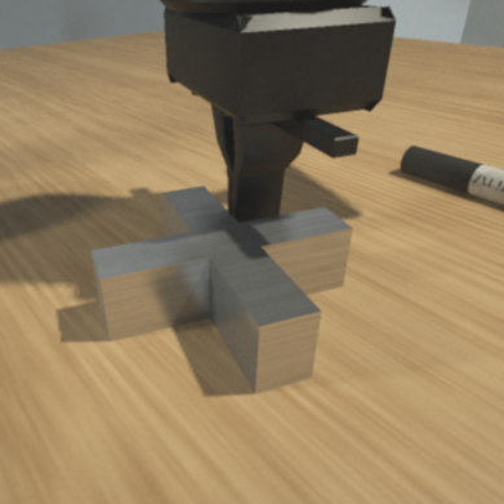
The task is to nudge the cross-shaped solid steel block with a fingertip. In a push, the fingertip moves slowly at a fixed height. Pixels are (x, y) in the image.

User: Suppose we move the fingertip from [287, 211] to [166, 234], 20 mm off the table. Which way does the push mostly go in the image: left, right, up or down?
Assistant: left

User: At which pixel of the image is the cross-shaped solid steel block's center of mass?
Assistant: [224, 269]

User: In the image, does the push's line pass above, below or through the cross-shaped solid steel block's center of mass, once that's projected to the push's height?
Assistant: Above it

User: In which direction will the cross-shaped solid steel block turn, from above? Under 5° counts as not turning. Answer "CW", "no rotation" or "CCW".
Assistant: CCW
